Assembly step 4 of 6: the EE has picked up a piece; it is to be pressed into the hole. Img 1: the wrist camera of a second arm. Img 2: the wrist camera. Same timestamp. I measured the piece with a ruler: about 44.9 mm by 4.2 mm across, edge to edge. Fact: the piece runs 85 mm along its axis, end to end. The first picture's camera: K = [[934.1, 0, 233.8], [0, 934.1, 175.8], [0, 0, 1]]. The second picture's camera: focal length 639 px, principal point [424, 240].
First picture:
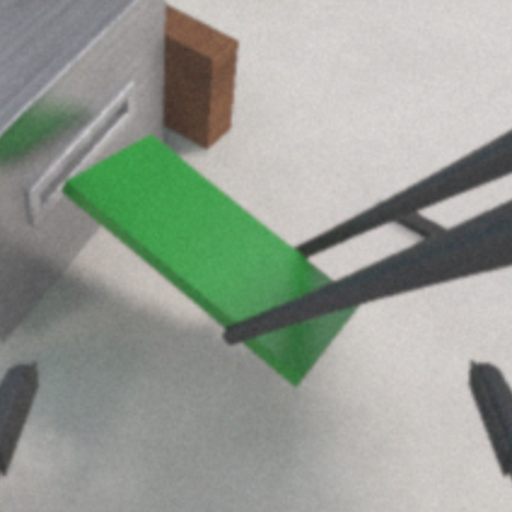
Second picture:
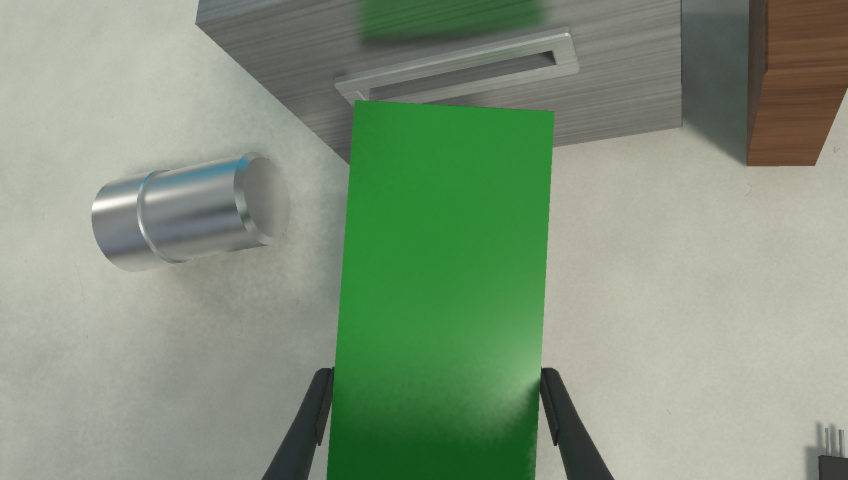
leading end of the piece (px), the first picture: [108, 160]
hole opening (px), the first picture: [86, 151]
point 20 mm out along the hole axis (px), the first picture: [144, 176]
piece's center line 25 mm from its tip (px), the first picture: [171, 212]
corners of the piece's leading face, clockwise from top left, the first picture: [65, 180], [150, 133], [145, 143], [59, 190]
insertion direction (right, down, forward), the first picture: [-0.89, -0.38, 0.27]
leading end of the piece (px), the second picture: [453, 107]
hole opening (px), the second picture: [453, 79]
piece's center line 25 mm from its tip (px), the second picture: [447, 216]
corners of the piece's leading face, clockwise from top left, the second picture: [354, 99], [554, 110], [551, 115], [357, 104]
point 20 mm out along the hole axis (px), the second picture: [453, 157]
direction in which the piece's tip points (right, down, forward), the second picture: [0.07, -1.00, 0.07]
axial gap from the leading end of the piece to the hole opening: 7.5 mm
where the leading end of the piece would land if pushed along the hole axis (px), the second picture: [453, 79]
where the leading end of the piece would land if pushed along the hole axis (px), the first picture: [86, 151]

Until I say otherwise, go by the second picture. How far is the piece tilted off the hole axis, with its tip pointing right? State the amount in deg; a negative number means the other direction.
4

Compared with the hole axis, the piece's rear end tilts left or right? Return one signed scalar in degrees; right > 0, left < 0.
-4

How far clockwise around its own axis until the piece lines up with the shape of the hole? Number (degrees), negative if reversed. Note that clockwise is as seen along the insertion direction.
-20

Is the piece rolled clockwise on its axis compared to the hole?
yes

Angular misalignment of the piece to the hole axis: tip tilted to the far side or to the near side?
near side

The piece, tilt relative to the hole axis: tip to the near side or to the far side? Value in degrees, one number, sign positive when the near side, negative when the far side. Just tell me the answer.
16
